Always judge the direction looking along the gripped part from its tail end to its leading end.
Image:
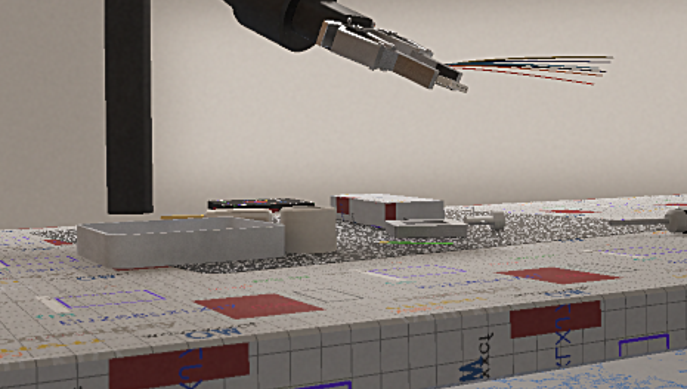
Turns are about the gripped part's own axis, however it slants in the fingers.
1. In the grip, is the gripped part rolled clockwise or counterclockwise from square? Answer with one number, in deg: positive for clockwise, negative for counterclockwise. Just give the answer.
-9
